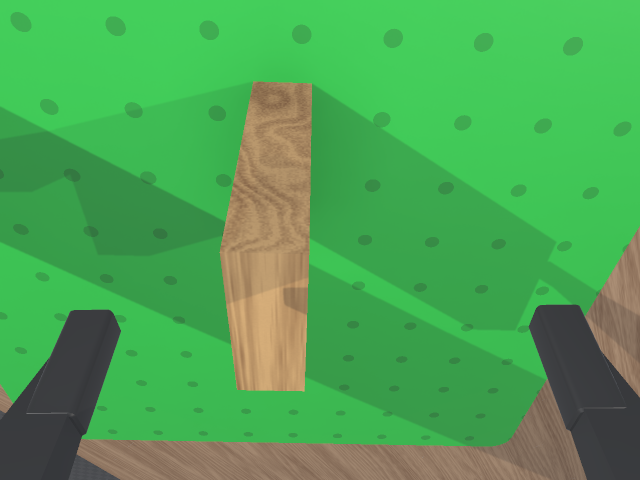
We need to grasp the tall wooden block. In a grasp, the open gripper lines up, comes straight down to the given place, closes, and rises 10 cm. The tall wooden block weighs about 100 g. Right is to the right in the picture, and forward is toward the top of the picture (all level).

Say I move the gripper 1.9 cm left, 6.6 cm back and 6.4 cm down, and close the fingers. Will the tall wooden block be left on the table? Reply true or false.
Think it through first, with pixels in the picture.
Open fingertips: [158, 297] and [386, 294]
Their height above the table: 7.1 cm
Way in: clear.
The fingers overlap it by 3.1 cm from their tips.
Width at the pads: 2.4 cm
Once gripped, the pads press on it head-on.
Weight: about 100 g
Center of mass: [277, 225], 1.9 cm horizontally from the middle of where it's gripped
The pads can hold that.
Answer: false

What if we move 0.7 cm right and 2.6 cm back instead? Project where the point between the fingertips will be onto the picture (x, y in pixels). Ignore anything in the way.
[350, 385]

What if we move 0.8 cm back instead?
[324, 339]
